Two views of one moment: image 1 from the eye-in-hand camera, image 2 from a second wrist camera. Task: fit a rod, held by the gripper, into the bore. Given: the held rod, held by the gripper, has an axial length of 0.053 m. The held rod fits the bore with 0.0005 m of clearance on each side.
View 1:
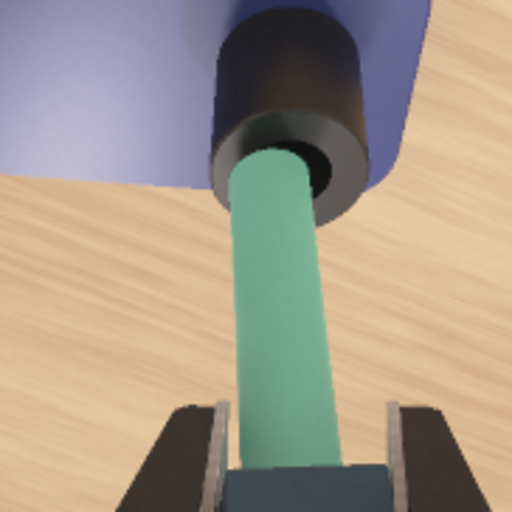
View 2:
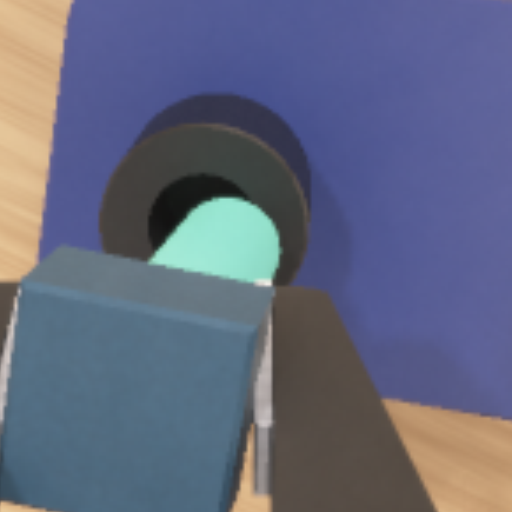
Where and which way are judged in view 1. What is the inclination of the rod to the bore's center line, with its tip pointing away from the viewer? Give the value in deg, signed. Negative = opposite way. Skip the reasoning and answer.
-2

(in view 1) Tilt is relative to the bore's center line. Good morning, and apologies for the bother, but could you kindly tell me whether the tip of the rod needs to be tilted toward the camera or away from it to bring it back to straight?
Away

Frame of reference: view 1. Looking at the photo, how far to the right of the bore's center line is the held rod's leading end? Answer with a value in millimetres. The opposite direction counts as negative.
-2.9

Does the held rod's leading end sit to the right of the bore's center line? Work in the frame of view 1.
no

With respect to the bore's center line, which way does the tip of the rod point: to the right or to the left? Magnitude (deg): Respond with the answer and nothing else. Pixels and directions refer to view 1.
left, 4°

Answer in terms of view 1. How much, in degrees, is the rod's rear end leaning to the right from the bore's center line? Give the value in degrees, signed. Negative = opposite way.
+4

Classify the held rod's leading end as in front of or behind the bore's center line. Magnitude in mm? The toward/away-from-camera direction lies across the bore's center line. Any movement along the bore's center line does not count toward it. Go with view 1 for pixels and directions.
in front, 1.5 mm

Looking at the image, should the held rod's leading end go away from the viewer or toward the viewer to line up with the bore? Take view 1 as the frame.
away
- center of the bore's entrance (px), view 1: (289, 173)
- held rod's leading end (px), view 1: (268, 174)
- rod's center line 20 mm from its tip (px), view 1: (279, 315)
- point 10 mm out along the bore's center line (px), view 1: (290, 236)
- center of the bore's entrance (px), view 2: (203, 228)
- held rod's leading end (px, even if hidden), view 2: (229, 247)
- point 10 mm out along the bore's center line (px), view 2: (194, 253)
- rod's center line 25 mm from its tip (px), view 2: (189, 310)
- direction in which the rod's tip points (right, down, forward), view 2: [0.13, -0.26, 0.96]
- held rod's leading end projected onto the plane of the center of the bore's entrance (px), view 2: (230, 243)
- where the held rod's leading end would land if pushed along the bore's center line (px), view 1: (268, 165)

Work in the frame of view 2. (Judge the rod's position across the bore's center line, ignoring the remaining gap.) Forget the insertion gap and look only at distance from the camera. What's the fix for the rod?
Move it toward the camera.

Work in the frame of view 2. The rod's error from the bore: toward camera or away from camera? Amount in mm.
Away from camera, 0.7 mm.

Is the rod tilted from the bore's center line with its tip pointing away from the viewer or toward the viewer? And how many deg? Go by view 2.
away, 1°

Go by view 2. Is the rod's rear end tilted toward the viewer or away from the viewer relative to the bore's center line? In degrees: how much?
toward, 1°
